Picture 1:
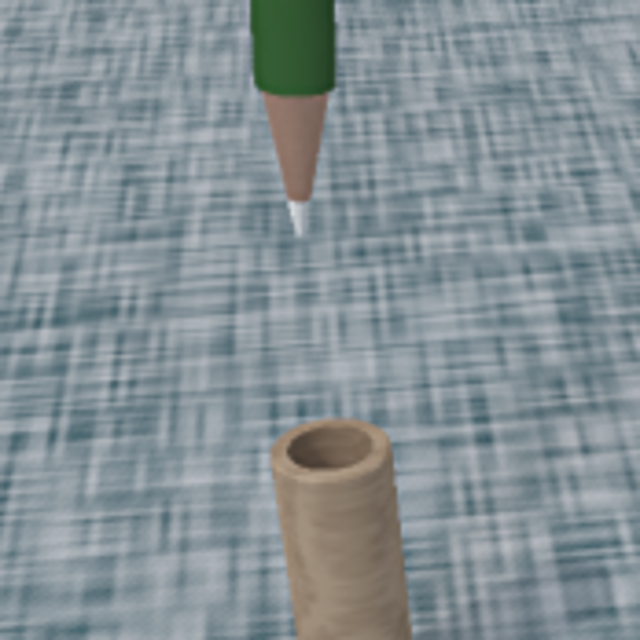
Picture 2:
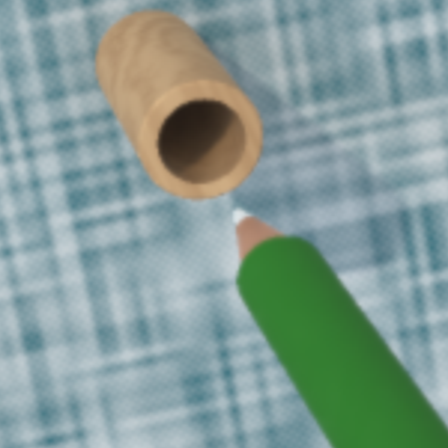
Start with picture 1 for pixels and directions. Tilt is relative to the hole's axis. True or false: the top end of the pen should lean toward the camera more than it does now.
True

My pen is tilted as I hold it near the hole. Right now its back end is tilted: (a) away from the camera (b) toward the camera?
a

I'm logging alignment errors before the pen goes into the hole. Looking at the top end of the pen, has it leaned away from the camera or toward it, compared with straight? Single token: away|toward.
away

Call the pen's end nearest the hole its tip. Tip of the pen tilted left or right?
Left

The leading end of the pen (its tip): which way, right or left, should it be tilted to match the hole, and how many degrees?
Right, 5°

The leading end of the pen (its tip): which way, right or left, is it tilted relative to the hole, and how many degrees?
Left, 5°

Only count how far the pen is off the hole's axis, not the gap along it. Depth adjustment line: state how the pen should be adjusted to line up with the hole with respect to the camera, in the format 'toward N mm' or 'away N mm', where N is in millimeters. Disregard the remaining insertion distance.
away 1 mm

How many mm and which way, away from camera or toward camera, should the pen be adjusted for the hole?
1 mm away from the camera.
